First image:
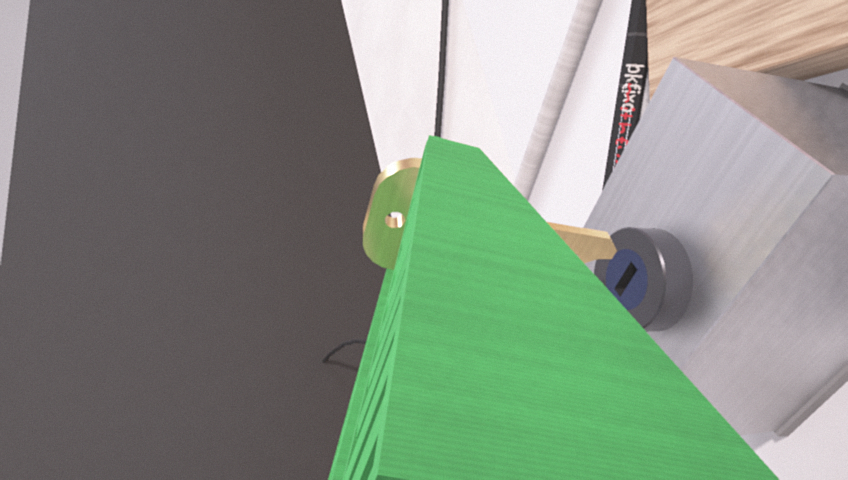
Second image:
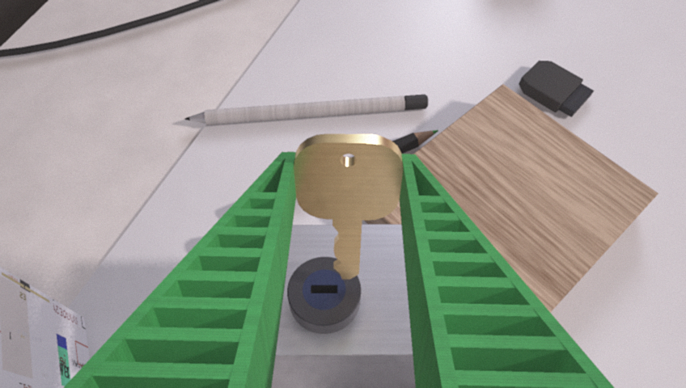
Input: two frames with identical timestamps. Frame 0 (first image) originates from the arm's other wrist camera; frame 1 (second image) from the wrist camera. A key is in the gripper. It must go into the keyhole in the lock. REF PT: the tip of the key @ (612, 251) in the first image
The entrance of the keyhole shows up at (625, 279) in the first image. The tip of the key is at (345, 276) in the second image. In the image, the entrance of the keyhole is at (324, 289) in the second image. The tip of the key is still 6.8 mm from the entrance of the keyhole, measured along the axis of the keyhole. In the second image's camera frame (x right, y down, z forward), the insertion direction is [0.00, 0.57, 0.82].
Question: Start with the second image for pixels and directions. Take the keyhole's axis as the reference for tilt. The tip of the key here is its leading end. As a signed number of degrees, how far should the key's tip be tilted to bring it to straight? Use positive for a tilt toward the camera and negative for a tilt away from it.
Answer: -11°
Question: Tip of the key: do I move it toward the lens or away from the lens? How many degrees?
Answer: Away from the lens, 11°
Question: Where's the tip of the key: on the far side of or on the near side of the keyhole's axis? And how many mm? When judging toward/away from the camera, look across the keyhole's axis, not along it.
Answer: far side, 1.3 mm
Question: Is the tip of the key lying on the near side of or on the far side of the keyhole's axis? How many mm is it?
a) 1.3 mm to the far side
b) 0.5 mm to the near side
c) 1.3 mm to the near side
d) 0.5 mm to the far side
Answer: a
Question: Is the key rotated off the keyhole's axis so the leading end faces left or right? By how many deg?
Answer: left, 1 degree
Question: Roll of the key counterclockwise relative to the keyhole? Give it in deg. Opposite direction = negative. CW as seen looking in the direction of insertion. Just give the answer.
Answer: -2
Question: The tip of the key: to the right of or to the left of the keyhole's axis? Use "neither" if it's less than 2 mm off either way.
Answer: right
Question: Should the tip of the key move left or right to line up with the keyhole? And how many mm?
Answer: left, 7.2 mm
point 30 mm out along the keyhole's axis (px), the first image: (513, 278)
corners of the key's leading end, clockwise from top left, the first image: (613, 243), (616, 250), (611, 258), (608, 251)
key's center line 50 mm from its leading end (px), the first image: (396, 215)
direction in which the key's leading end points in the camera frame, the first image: [0.96, 0.15, 0.23]
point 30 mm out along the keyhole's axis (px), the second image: (321, 245)
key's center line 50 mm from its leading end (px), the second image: (348, 156)
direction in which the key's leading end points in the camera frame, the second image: [-0.01, 0.71, 0.71]
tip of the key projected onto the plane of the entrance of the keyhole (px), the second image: (345, 284)
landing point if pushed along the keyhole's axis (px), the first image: (636, 252)
